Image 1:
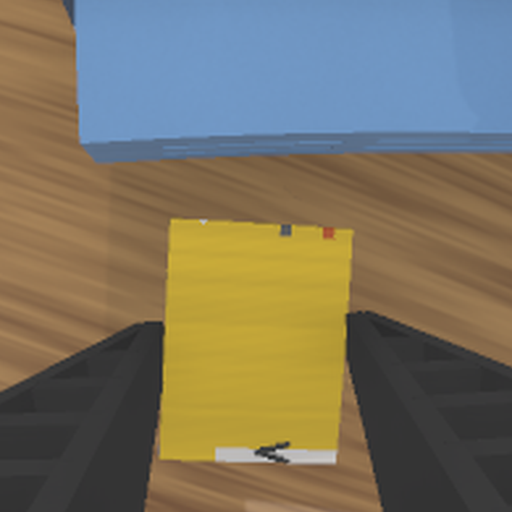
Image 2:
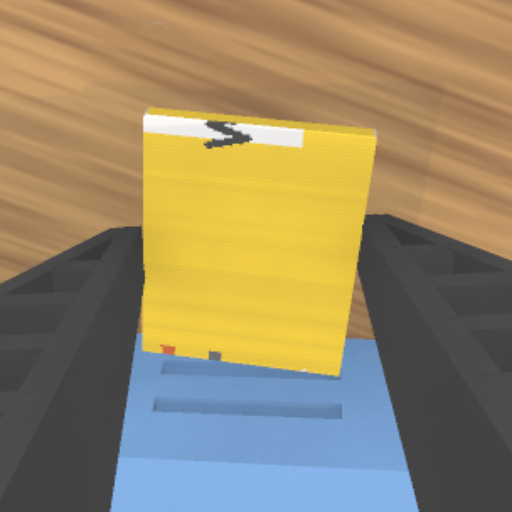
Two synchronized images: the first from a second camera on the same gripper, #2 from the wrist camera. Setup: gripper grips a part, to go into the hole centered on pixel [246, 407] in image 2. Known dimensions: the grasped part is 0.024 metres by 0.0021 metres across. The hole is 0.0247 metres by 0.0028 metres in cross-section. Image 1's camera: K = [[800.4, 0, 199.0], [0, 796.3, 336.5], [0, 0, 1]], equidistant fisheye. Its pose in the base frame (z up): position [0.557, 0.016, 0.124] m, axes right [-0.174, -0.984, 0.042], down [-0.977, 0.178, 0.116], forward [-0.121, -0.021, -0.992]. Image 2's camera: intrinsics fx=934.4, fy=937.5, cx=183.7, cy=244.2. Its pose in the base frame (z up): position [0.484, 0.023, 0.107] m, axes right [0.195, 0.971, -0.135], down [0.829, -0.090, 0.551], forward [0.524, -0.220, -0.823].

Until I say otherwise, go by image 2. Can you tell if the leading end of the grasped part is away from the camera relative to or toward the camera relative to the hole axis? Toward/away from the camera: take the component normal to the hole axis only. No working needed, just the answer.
toward
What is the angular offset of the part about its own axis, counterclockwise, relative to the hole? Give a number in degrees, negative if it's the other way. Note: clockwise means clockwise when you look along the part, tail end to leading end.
-1
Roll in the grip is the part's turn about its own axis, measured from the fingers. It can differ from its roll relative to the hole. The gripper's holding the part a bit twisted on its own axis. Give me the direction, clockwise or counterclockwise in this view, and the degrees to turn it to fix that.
Counterclockwise, 7°
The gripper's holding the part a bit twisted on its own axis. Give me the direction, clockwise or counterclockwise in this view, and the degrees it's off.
Clockwise, 7°
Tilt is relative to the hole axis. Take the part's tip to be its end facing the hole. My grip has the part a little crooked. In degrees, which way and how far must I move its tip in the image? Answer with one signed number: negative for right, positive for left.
-6°
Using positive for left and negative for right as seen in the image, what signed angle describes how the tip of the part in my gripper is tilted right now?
6°
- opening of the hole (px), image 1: (254, 144)
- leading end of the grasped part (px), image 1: (262, 223)
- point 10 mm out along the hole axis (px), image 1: (258, 217)
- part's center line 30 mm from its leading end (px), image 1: (248, 446)
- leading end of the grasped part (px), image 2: (240, 358)
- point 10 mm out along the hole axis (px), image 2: (243, 348)
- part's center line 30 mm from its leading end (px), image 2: (258, 138)
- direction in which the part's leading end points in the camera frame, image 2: [-0.03, 0.83, 0.56]
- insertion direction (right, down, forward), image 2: [0.07, 0.83, 0.55]
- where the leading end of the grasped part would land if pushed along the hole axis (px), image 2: (243, 423)
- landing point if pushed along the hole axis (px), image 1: (257, 141)
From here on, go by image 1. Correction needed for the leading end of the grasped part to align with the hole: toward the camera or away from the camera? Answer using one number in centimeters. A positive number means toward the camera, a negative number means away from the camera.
-0.3
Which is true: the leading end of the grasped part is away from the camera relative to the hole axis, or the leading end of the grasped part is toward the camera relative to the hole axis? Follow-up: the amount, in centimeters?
toward, 0.3 cm
